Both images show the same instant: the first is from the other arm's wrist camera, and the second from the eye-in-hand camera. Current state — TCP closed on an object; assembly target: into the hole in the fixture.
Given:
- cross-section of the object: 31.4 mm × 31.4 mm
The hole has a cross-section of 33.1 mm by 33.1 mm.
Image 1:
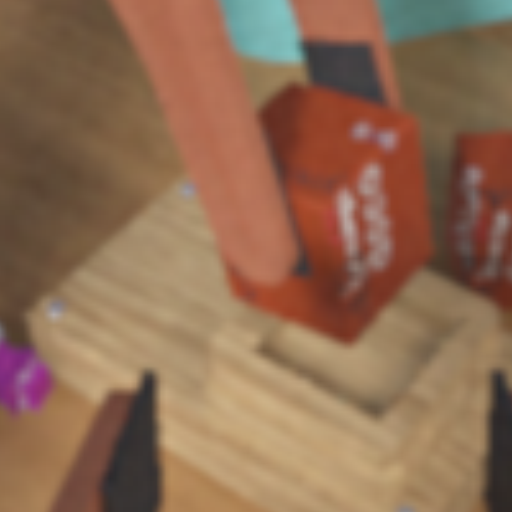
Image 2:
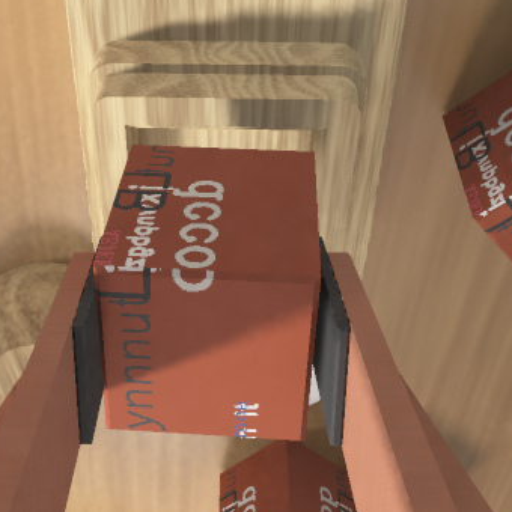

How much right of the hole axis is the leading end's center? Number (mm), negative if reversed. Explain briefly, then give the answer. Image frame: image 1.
Leading end at (333, 279), hole at (356, 329)
Gap along the axis ≈ 13.0 mm
Pushed straight in, it lands at (332, 318)
Its miss has a component of 23.8 px left
Scale that way ≈ 4.47 px/mm
Offset = 23.8 / 4.47 = 5.3 mm
So: -5.3
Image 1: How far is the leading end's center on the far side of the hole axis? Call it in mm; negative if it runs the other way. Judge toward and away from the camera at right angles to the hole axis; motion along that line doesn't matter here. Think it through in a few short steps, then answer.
Image 1: leading end at (333, 279), hole at (356, 329)
Image 2: leading end at (221, 223), hole at (224, 205)
Let g be the gap along the axis, d the offset away from image 1's camera, and s the offset to the right in image 1
s ≈ -5.3 mm
In image 1 it looks 10.8 mm out along the axis: 0.65 g + 0.76 d + 0.01 s = 10.8
In image 2 it looks 3.3 mm out along the axis: 0.62 g - 0.44 d + 0.65 s = 3.3
Solving: g = 13.1 mm, d = 3.1 mm
So: 3.1
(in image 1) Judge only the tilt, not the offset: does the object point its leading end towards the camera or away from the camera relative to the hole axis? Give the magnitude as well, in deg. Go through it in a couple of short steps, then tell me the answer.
If it were straight, the object would be seen about 43° from end-on
It's seen about 46° from end-on
Its rear end leans 46 - 43 = 3° away from the camera, so its leading end points towards the camera
So: Towards, 3°
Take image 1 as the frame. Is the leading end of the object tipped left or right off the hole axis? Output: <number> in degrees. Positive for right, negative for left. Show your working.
Leading end at (333, 279)
30 mm back along its center line: (312, 172)
If it were straight, that would be at (333, 175)
The difference has a component of 21.2 px left
At about 5.05 px/mm, that's 21.2 / 5.05 = 4.2 mm
Its rear end leans asin(4.2 / 30) = 8° that way, so its leading end points right
So: 8
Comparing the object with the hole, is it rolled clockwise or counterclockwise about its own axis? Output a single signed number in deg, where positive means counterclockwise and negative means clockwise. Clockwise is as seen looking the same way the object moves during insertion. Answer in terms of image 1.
0
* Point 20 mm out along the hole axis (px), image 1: (358, 267)
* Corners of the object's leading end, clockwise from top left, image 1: (317, 217), (427, 258), (350, 348), (238, 300)
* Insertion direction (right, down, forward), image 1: [0.01, 0.60, 0.80]
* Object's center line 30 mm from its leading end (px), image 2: (209, 324)
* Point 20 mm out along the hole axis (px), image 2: (222, 274)
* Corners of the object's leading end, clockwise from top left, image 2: (137, 146), (309, 153), (298, 293), (143, 285)
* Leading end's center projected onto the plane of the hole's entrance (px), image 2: (222, 180)
